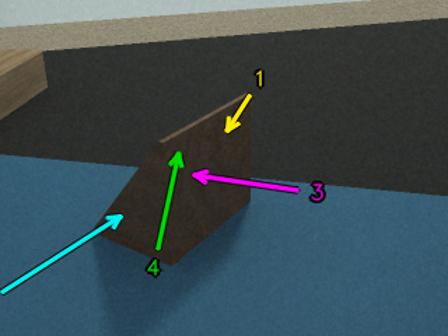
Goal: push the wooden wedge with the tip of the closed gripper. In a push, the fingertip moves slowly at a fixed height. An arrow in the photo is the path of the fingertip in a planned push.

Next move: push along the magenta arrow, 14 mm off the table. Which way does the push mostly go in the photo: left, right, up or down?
left

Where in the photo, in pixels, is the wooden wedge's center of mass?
(185, 183)

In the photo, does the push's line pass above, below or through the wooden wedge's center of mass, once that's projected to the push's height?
Above it

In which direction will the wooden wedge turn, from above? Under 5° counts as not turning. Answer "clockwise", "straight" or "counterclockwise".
counterclockwise
